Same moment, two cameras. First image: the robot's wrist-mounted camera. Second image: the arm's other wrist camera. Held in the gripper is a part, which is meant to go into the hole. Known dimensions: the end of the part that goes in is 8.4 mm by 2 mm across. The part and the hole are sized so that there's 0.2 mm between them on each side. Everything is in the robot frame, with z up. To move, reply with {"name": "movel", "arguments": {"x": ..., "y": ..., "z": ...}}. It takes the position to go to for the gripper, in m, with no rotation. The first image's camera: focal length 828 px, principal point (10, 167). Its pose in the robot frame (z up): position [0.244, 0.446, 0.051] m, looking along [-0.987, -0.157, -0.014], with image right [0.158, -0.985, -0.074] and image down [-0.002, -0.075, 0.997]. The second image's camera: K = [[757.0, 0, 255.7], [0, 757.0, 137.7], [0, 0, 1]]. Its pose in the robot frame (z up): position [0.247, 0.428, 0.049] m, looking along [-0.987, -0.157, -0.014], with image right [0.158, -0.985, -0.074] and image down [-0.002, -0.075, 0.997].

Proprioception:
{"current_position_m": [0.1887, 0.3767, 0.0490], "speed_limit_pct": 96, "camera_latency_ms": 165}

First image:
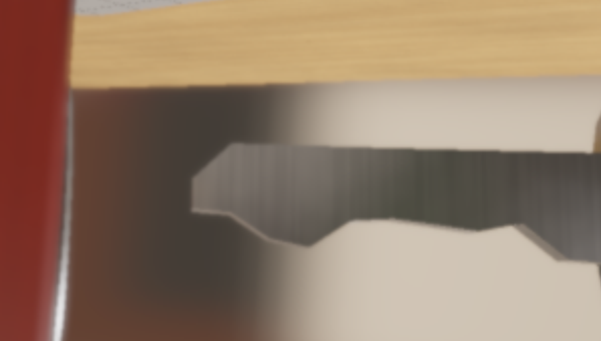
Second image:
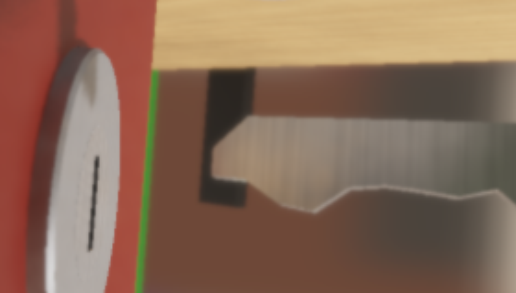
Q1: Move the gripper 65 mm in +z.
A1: {"name": "movel", "arguments": {"x": 0.1887, "y": 0.3767, "z": 0.1140}}
